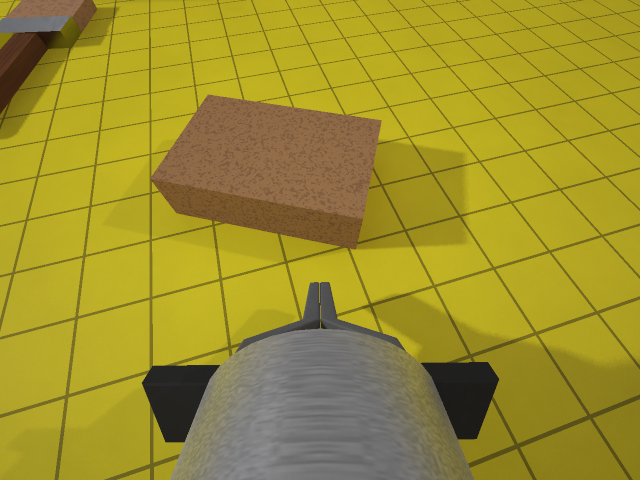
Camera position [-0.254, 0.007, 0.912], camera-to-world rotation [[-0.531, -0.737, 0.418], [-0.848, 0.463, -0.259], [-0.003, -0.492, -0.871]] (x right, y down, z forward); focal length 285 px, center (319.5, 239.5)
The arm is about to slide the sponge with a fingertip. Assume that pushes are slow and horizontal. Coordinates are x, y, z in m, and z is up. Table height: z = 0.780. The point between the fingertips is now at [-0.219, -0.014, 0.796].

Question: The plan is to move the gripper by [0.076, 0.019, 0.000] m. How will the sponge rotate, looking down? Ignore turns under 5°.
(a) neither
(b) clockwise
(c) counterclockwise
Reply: b

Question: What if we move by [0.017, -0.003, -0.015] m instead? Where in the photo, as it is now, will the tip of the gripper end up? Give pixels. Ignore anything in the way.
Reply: [306, 271]

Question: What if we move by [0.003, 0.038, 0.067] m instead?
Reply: [142, 262]
